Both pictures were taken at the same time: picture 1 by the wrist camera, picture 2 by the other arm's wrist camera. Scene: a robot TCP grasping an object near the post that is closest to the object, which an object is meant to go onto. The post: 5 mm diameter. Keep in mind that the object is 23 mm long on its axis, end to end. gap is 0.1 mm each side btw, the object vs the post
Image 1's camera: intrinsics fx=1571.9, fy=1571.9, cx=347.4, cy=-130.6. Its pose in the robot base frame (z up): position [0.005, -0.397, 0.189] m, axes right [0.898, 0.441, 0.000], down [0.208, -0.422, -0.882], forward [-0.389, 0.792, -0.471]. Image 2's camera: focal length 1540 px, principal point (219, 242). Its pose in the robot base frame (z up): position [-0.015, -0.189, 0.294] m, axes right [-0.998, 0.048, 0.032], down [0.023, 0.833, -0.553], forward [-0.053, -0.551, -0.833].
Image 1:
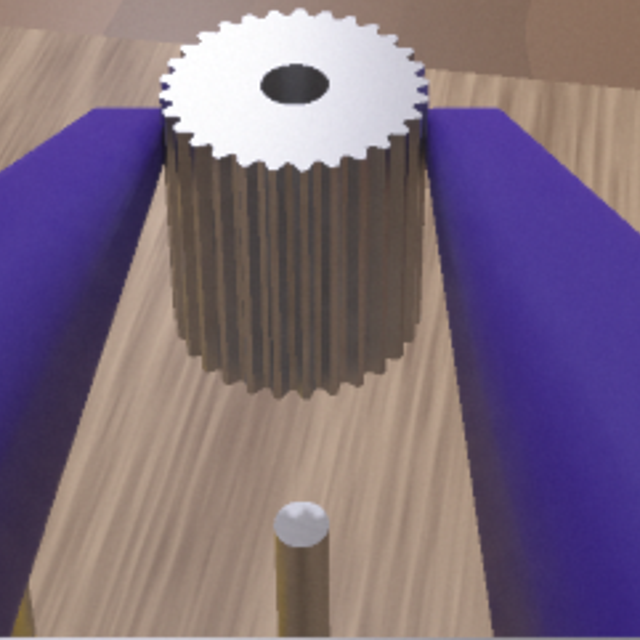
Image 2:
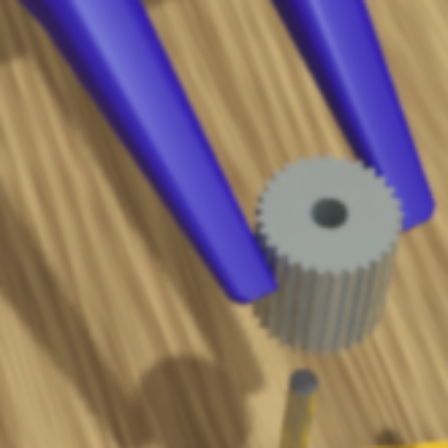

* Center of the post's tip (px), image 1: (301, 524)
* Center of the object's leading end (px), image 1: (297, 304)
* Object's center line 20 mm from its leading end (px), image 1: (295, 111)
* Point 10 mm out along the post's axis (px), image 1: (300, 446)
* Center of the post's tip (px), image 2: (303, 381)
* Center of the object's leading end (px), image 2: (316, 298)
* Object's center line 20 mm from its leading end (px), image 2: (327, 223)
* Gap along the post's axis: 27 mm
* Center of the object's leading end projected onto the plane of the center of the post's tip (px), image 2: (303, 382)
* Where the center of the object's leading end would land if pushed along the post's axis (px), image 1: (302, 524)
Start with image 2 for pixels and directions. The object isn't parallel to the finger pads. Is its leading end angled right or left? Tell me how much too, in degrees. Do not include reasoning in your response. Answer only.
Right, 0.2 degrees
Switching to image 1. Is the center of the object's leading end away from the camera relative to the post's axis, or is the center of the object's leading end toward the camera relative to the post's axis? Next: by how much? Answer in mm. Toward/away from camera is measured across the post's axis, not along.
0 mm
